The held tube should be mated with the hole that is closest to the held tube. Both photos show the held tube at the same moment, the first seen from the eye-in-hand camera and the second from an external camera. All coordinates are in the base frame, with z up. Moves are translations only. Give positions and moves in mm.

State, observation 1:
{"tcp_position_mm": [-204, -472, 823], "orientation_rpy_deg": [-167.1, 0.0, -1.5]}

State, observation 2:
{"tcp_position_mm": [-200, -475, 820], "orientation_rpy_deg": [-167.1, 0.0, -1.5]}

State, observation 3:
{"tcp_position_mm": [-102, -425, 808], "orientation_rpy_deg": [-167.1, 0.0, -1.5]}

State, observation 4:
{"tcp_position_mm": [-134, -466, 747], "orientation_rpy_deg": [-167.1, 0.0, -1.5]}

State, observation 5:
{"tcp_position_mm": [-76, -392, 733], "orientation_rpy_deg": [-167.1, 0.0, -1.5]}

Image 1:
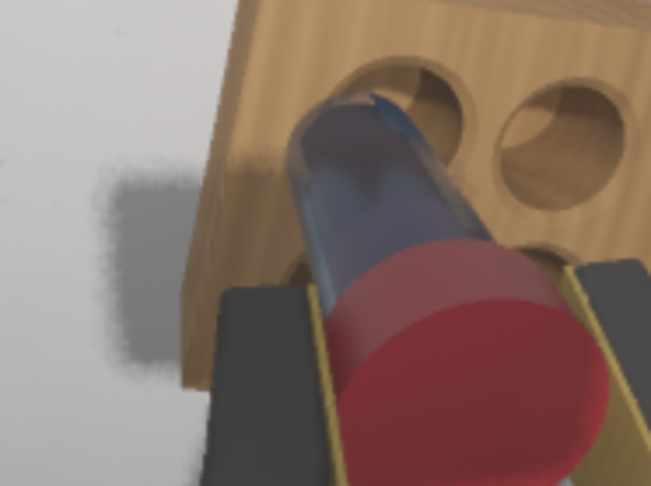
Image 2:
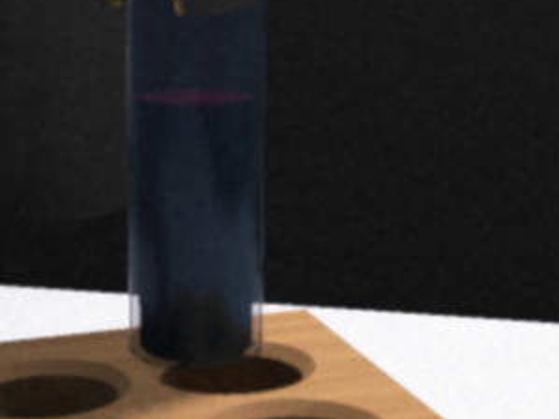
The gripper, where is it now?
[-76, -392, 733]
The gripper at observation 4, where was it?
[-134, -466, 747]
